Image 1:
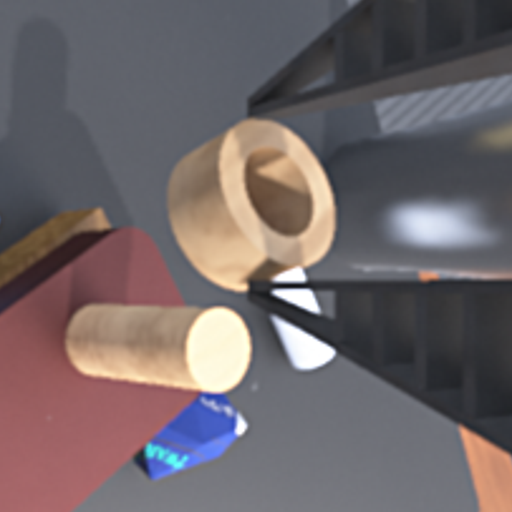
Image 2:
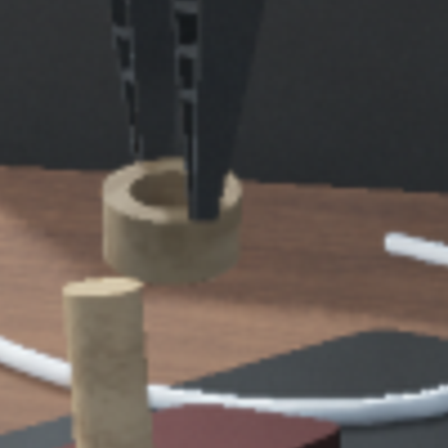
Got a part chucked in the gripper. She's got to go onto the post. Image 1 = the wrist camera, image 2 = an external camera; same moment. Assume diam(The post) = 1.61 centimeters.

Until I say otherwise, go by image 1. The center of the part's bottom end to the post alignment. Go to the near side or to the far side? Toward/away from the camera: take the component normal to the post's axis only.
far side
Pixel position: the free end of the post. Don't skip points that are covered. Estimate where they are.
(219, 350)
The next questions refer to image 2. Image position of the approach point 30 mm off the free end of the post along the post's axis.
(89, 142)
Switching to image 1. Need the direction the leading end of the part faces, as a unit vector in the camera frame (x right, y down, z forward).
[-0.57, 0.29, 0.77]
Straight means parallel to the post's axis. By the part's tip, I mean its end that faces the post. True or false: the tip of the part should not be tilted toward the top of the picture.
False
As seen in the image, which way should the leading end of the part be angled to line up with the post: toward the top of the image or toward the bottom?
top
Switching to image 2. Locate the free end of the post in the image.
(101, 287)
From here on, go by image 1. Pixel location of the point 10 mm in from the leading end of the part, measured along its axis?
(263, 199)
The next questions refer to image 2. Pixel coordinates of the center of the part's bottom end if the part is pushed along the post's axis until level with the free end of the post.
(175, 304)
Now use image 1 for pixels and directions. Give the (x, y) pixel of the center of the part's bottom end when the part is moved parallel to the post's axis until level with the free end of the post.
(187, 222)
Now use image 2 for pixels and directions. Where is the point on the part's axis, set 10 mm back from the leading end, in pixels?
(171, 207)
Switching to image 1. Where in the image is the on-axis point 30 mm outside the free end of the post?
(340, 360)
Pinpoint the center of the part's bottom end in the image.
(224, 219)
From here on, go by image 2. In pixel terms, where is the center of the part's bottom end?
(171, 253)
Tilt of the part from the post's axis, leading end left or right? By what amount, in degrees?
left, 3.3°
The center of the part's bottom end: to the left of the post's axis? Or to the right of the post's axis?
right
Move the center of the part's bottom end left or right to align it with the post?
left
